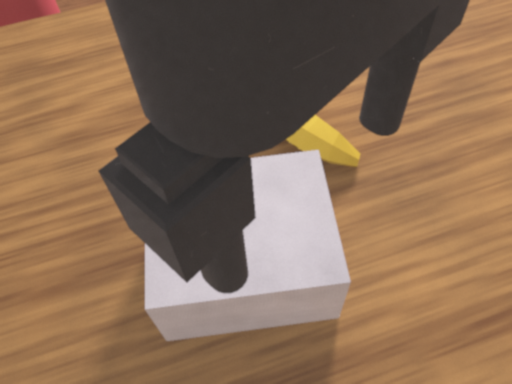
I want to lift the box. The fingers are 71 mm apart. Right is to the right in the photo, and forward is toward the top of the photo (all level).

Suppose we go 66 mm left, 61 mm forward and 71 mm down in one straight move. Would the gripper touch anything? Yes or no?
No
